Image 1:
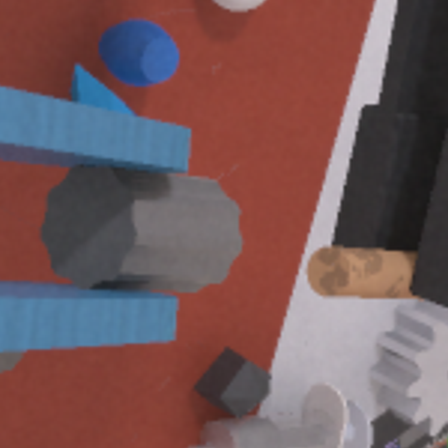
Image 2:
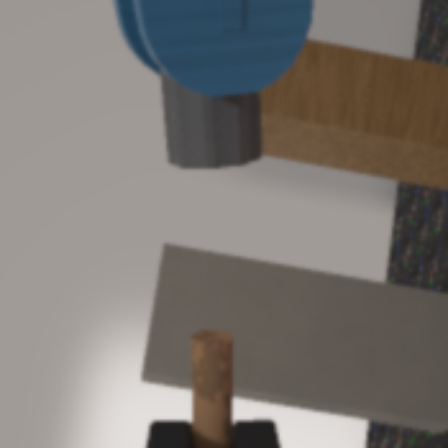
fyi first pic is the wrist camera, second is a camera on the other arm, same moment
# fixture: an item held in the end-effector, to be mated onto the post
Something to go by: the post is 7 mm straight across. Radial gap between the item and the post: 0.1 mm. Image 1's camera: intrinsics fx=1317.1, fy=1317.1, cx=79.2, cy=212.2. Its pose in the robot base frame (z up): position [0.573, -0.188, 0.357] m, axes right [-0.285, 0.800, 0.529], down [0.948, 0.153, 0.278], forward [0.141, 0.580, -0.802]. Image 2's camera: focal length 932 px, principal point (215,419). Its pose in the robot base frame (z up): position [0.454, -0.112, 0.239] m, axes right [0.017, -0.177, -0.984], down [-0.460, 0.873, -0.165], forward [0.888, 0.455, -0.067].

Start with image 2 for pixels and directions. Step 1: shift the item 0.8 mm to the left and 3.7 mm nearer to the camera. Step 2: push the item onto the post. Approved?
Not yet. That move goes the wrong way. Swing the item's back end 3° to the right, pivoting on its leading end. Shift the item 0.8 mm to the left and 3.7 mm further from the camera. Then push it straight on.

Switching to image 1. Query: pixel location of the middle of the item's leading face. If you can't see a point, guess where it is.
(196,234)

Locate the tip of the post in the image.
(327,271)

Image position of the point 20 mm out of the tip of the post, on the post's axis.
(239,267)

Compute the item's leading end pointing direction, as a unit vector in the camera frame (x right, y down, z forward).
[0.65, 0.06, 0.75]

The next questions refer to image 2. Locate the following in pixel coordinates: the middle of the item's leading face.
(215,160)

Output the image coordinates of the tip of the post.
(212,337)

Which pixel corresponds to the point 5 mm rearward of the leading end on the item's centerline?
(213,125)

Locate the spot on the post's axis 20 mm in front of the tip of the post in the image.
(210,216)

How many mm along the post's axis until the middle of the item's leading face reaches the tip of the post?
29.1 mm

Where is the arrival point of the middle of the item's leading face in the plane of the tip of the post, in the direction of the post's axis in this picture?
(217,344)

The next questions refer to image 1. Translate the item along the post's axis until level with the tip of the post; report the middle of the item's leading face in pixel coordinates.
(330,244)
